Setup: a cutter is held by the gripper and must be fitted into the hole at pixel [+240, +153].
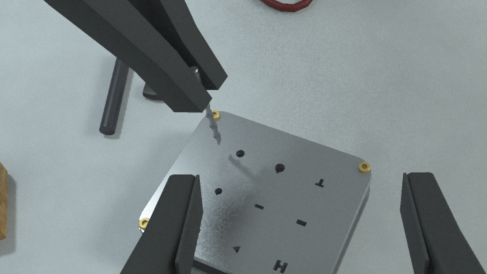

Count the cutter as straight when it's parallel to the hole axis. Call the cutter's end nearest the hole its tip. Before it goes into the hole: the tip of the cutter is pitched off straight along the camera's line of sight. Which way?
Away from the lens

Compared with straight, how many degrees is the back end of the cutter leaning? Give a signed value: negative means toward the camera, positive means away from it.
-4°

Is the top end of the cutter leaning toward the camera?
Yes

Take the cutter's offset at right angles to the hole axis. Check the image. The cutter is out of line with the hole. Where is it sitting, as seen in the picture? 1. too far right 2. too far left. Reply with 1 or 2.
2

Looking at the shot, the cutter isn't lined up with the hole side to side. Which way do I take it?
Right

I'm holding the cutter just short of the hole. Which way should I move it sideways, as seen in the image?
Right.

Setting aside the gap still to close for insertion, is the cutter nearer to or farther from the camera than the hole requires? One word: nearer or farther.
farther

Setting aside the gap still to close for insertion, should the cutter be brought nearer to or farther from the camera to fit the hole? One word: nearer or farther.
nearer

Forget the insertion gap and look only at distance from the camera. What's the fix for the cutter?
Move it toward the camera.

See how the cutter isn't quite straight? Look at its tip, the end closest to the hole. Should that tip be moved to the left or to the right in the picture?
Left
